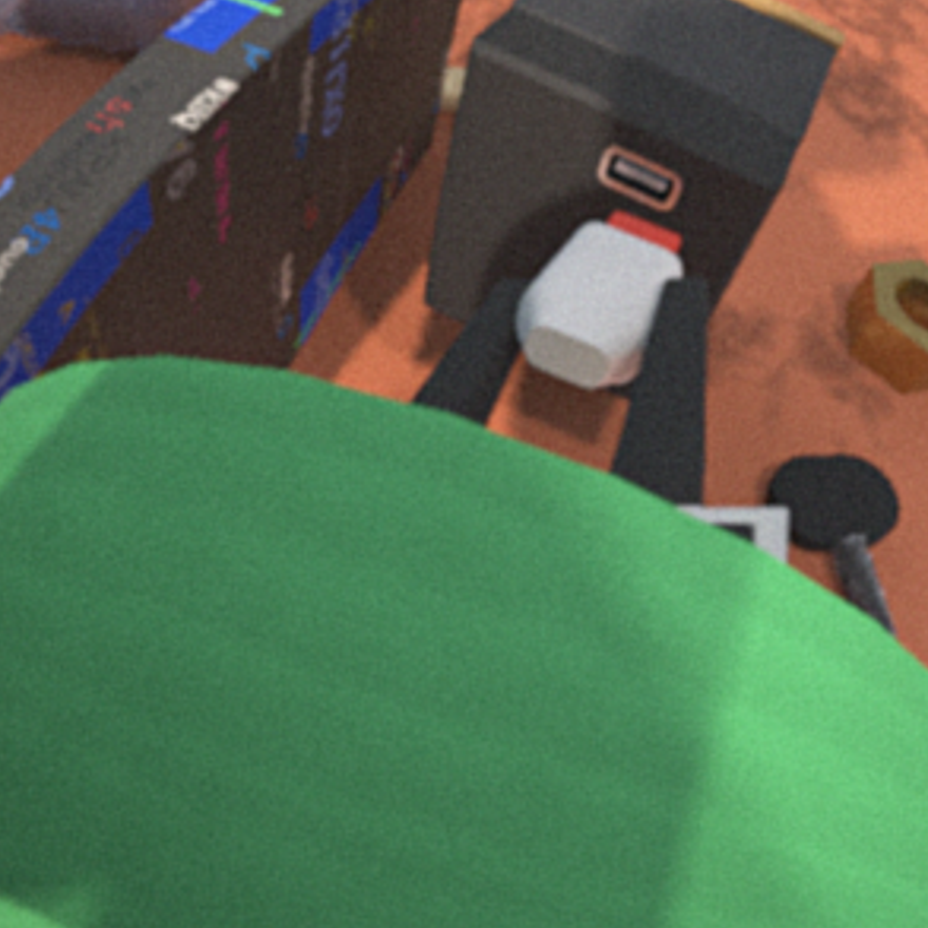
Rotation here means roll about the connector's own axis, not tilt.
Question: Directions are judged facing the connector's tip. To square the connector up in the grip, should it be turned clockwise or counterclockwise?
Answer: clockwise
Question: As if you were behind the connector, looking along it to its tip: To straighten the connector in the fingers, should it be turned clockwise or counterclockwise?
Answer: counterclockwise
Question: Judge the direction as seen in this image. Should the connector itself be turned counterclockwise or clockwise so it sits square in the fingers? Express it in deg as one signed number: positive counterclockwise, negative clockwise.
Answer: 23
